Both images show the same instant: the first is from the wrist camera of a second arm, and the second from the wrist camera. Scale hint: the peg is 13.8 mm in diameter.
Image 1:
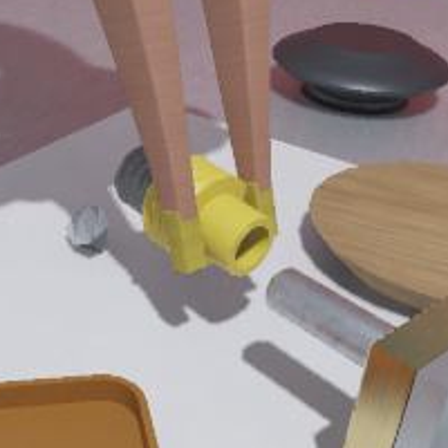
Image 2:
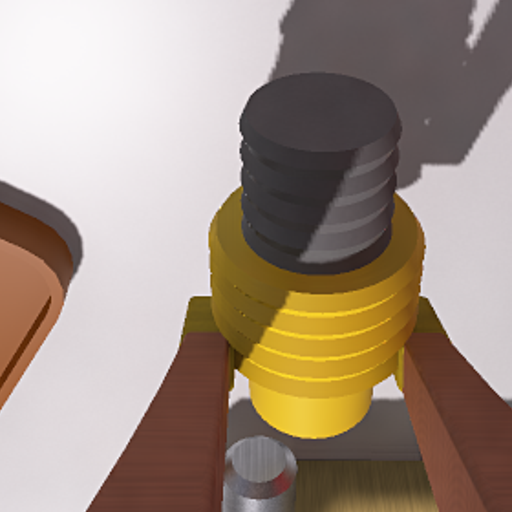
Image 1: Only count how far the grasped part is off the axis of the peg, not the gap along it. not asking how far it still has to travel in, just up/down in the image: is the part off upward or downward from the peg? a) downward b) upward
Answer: b

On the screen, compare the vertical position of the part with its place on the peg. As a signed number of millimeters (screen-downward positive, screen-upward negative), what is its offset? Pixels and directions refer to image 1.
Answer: -6 mm

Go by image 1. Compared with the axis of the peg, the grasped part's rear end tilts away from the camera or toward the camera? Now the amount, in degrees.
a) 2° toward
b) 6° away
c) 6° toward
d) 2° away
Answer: a

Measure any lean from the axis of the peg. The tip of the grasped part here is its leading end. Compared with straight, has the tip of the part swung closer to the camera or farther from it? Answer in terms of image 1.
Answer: farther

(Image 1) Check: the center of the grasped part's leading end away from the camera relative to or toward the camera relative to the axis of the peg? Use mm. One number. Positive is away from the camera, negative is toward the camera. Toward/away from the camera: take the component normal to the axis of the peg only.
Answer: +7

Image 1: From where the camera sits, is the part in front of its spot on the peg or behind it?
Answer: behind

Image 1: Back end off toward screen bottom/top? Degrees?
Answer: Toward screen top, 2°
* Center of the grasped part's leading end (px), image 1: [252, 247]
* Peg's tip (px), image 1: [277, 285]
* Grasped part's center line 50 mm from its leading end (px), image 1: [148, 180]
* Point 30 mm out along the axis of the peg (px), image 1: [206, 242]
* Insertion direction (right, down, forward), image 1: [0.67, 0.47, -0.58]
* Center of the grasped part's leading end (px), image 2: [310, 387]
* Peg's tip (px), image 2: [259, 459]
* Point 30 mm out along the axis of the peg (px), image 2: [259, 335]
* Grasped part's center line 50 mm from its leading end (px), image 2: [319, 144]
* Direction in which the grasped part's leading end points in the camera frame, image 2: [0.01, 0.85, 0.53]
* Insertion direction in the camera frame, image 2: [0.00, 0.88, 0.48]
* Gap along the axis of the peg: 19 mm
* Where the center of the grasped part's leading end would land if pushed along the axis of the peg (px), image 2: [307, 462]
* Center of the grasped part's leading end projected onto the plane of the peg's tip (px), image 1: [297, 274]

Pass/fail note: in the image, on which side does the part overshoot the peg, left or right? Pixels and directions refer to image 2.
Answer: Right

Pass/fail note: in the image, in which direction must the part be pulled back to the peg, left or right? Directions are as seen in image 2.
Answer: Left
